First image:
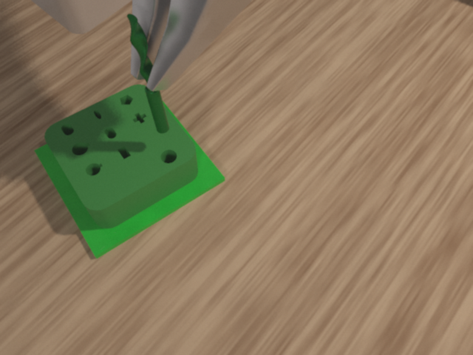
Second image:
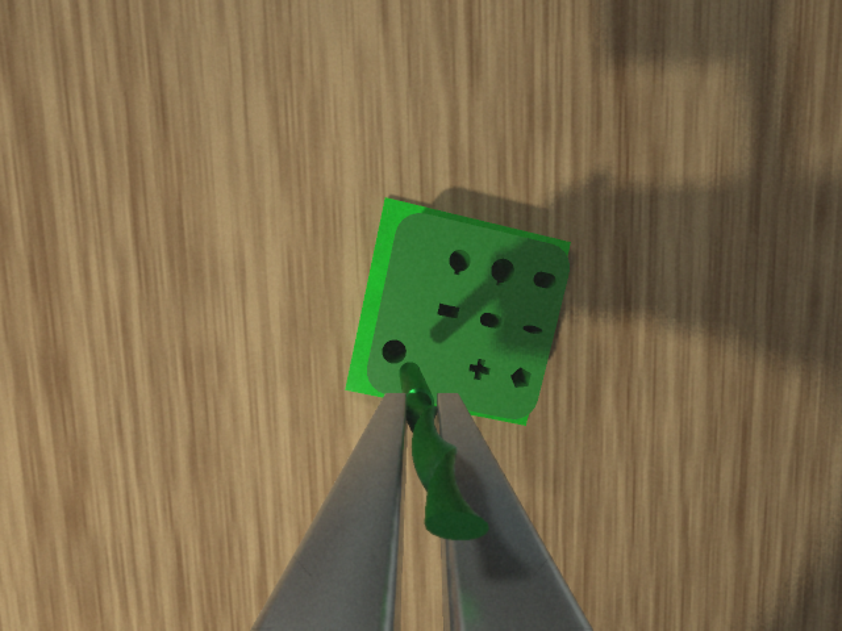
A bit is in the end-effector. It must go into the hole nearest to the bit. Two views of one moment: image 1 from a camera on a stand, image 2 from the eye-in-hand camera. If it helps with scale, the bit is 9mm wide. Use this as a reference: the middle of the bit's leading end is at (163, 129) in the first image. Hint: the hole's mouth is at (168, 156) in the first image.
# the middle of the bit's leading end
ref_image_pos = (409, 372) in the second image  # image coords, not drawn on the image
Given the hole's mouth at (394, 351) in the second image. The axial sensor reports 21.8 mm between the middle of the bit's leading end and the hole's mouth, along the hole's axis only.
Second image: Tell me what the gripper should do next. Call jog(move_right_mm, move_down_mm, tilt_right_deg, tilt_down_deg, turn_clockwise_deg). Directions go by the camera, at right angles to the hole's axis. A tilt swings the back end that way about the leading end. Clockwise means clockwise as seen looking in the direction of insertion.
jog(-7.2, -5.0, -3, 0, 0)

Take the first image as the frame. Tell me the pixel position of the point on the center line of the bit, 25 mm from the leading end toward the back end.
(156, 104)

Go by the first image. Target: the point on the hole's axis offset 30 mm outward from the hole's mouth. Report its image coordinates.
(163, 132)

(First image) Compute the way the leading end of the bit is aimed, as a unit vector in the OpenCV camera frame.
[0.03, 0.53, 0.85]

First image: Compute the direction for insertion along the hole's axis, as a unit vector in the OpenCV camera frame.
[-0.01, 0.50, 0.87]

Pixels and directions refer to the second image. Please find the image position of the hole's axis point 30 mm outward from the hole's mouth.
(391, 364)

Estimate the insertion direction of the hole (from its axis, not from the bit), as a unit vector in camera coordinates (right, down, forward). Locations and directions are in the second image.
[-0.05, -0.07, 1.00]

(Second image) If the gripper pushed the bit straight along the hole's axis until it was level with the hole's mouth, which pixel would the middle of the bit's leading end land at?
(408, 361)

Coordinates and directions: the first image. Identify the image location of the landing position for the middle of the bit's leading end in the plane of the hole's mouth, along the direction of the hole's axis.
(167, 146)

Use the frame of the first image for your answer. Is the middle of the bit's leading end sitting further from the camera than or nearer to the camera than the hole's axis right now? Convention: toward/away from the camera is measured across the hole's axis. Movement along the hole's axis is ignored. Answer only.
further
